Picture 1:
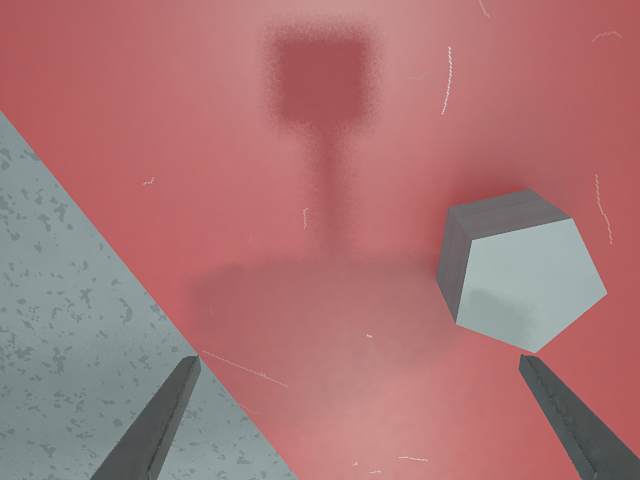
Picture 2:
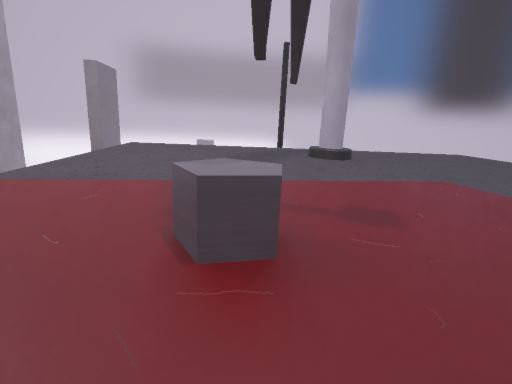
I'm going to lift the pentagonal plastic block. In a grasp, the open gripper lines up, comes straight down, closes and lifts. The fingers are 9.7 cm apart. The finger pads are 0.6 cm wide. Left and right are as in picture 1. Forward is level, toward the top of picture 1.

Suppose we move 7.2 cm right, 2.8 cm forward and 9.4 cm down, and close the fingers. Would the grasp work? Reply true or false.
false

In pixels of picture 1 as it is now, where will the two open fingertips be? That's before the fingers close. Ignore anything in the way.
[401, 191] and [612, 189]

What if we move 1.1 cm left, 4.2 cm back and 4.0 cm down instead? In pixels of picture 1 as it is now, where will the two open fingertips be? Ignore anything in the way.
[206, 386] and [440, 386]

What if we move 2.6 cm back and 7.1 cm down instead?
[244, 315] and [453, 314]
